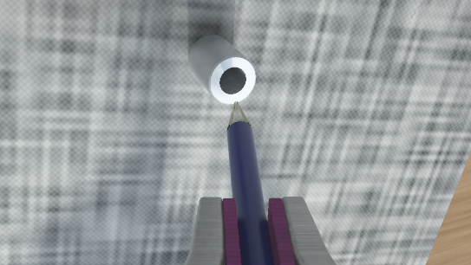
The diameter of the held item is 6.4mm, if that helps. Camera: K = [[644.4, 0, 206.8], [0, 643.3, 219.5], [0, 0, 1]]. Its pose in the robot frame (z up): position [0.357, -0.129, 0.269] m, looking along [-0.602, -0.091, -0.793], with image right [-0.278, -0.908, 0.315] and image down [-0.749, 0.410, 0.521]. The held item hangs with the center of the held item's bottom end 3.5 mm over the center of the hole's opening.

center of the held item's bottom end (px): [236, 103]
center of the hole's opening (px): [232, 80]
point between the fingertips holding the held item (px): [250, 226]
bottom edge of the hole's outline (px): [232, 94]
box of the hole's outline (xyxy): [219, 67, 246, 94]
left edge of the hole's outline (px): [219, 82]
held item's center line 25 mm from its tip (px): [241, 146]
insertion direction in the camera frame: [-0.31, -0.52, 0.79]
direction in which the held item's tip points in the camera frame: [-0.01, -0.56, 0.83]
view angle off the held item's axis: 24°
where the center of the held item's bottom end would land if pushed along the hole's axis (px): [231, 98]
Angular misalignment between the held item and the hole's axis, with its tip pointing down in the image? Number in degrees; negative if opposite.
-1
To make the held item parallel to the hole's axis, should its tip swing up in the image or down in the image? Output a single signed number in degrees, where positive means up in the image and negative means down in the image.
-1
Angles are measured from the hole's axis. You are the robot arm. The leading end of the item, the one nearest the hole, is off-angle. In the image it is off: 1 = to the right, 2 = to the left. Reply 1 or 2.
1
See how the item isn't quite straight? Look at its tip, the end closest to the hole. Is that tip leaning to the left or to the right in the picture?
Right
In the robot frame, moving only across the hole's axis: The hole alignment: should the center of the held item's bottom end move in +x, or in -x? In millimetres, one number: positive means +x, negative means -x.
4.8
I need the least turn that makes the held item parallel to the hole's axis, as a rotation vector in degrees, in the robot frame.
[17, -4, 0]
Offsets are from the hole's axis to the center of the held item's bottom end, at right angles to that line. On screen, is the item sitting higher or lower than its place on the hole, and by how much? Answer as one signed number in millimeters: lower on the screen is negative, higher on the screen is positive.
-5.1 mm
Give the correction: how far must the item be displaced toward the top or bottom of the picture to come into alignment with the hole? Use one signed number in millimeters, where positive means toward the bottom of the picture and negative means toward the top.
-5.1 mm
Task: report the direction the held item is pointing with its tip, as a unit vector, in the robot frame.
[-0.07, -0.29, -0.95]
